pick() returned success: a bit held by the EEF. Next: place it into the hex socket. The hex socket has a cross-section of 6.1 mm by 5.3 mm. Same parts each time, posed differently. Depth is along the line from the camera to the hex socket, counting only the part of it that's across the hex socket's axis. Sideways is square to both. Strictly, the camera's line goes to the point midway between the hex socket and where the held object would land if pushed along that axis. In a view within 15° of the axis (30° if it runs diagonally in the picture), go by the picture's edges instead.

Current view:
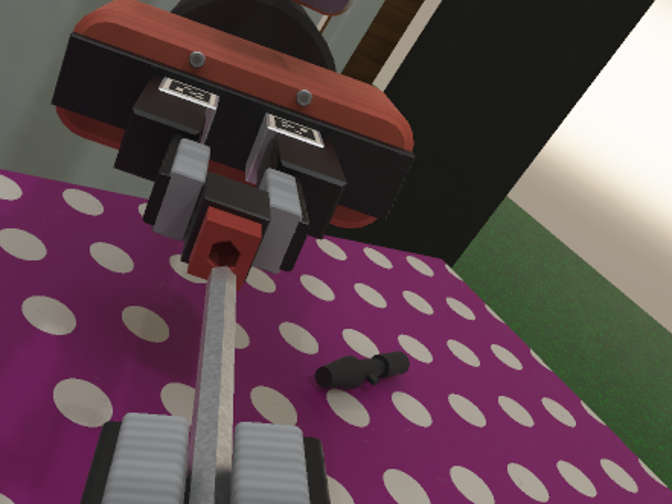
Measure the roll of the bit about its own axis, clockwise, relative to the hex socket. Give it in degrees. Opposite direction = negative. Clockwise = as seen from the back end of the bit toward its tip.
0.0
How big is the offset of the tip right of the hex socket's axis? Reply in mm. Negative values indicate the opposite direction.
0
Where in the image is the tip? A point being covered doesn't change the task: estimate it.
[221, 277]
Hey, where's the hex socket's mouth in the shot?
[223, 256]

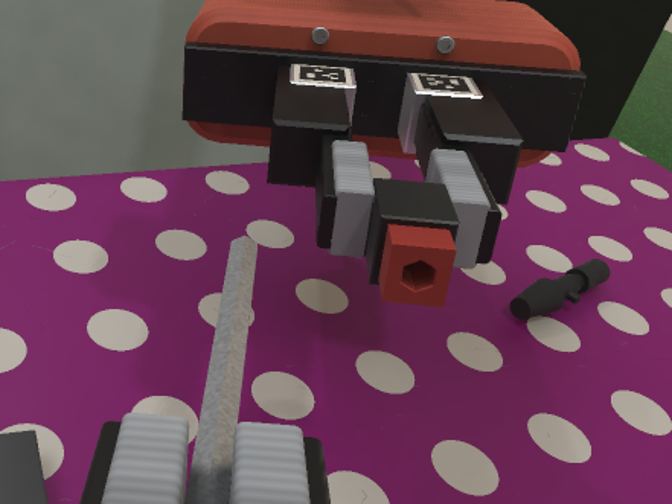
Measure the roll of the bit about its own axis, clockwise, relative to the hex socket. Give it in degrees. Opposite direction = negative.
0.0
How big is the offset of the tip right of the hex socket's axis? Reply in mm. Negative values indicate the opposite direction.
-29
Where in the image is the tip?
[244, 247]
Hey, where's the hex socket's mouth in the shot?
[418, 276]

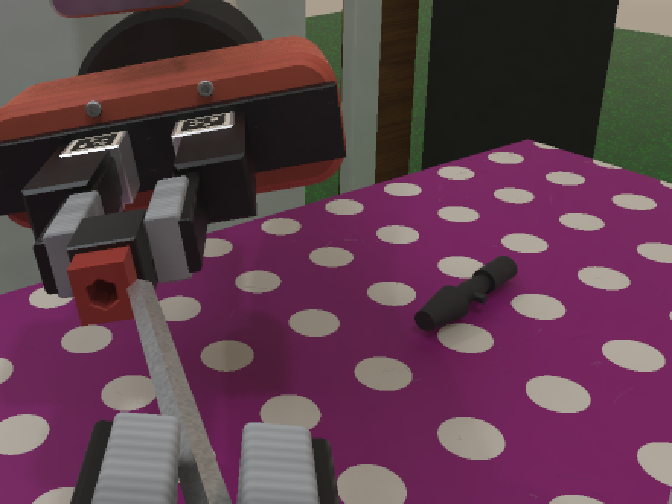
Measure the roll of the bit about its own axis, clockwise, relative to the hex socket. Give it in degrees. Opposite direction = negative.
-1.7
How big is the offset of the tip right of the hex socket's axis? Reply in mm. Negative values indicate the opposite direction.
+6
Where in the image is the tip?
[140, 291]
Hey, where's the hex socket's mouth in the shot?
[102, 294]

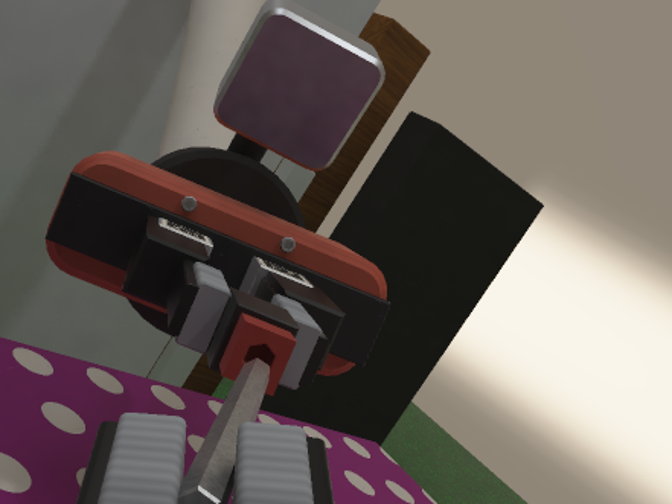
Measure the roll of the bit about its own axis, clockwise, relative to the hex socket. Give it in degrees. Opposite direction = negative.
-19.6
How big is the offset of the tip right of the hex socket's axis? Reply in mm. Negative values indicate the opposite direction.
-1
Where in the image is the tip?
[256, 371]
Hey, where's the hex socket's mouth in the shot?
[259, 359]

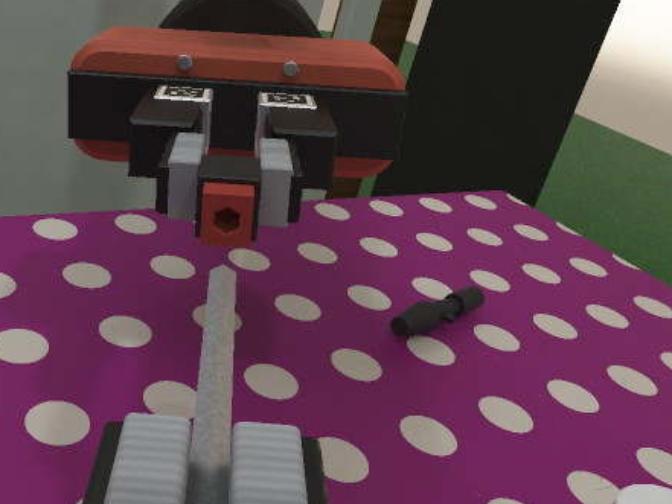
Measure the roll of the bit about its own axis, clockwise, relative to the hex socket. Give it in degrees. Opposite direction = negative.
0.0
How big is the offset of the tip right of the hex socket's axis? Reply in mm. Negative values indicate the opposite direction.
0
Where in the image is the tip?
[222, 277]
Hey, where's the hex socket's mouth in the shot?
[226, 221]

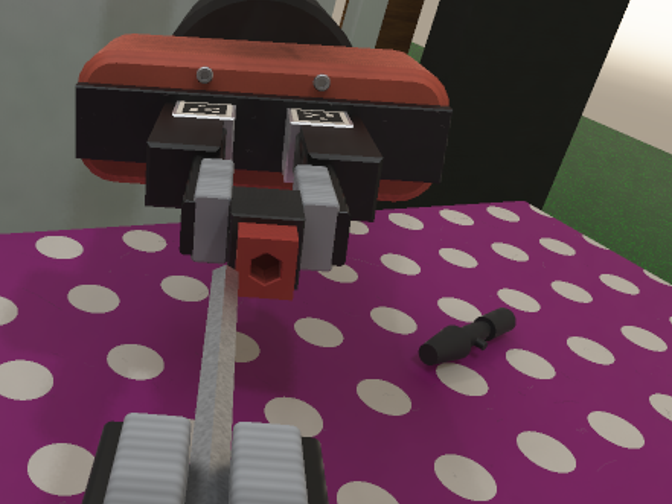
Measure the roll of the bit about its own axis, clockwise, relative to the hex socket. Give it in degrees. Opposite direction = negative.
0.0
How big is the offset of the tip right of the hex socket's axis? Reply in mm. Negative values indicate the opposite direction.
-7
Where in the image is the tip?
[225, 277]
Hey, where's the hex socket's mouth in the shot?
[265, 269]

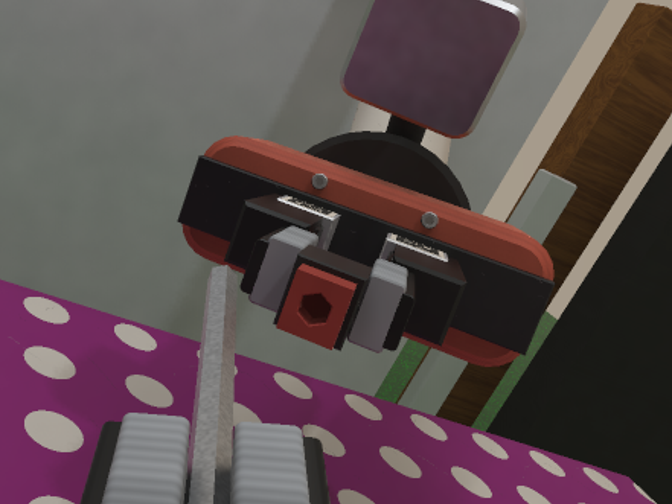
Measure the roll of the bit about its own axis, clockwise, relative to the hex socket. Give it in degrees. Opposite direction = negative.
+1.6
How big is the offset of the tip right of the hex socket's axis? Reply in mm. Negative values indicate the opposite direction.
-15
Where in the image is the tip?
[222, 277]
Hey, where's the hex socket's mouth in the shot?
[314, 309]

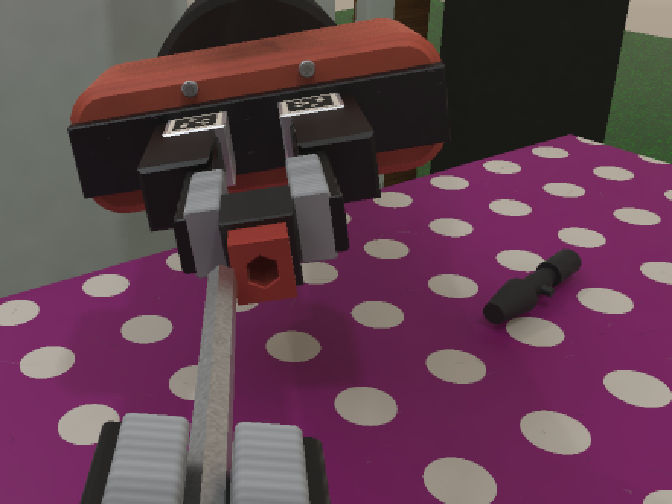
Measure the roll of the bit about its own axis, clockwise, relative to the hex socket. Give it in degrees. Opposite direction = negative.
-2.4
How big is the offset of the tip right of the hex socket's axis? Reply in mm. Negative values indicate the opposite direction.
-7
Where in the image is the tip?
[222, 277]
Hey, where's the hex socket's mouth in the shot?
[262, 272]
